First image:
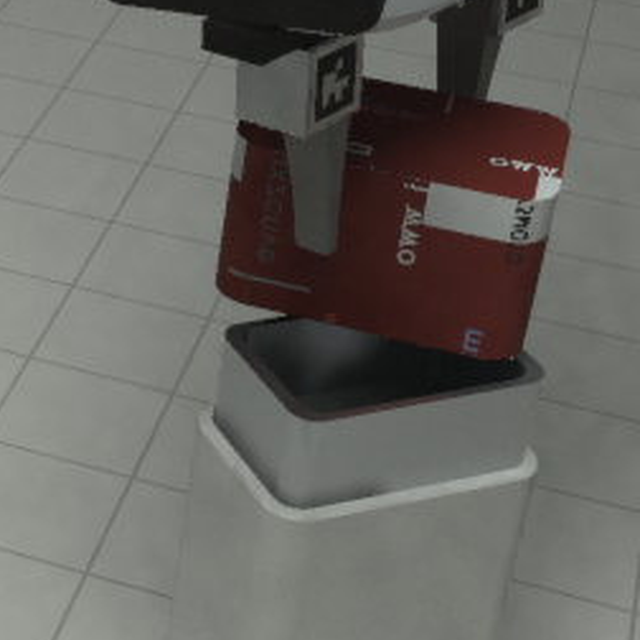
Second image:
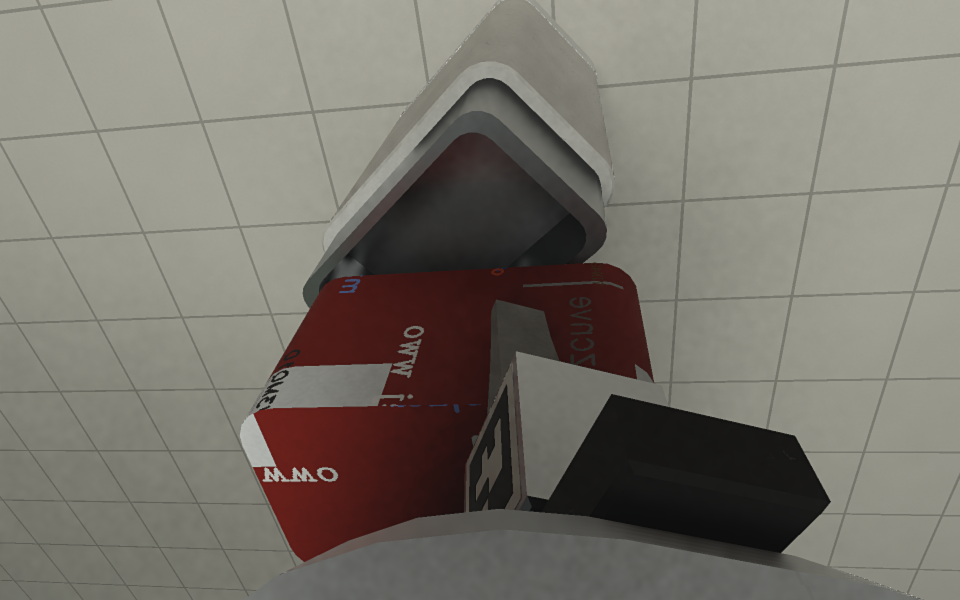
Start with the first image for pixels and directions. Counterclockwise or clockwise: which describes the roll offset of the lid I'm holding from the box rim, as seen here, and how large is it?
Clockwise, 40°.
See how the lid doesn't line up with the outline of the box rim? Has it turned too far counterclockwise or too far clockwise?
clockwise
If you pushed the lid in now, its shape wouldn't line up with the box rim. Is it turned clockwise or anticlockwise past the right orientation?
It's turned clockwise past it.
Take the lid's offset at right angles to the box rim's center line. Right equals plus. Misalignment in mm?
-3.8 mm
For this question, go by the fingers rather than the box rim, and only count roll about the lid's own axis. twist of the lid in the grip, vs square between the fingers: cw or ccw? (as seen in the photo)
ccw
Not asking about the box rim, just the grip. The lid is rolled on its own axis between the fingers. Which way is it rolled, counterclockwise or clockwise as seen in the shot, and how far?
Counterclockwise, 24°
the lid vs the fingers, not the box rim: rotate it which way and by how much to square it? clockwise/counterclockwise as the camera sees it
clockwise, 24°
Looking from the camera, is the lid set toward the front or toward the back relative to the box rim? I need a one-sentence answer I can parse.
It is set toward the back.
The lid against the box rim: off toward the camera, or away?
away
